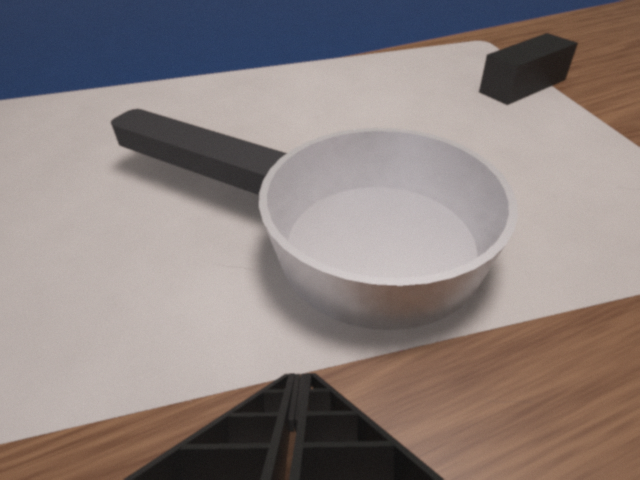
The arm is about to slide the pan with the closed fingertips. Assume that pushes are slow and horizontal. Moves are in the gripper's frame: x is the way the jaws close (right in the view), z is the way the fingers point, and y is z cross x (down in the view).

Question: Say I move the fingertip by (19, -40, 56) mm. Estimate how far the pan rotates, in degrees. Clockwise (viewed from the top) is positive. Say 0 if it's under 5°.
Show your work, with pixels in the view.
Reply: The push goes from (300, 378) to (347, 239).
In the view, it goes mostly up.
The center of mass is at (360, 221). Projected to the push's height, it's at (360, 208).
The push's line passes through the center of mass.
Pushing up, through the center of mass, slides it with almost no turn.
Answer: 0

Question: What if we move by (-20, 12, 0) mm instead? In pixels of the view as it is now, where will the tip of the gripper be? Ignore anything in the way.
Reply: (242, 414)

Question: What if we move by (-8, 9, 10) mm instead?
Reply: (280, 392)
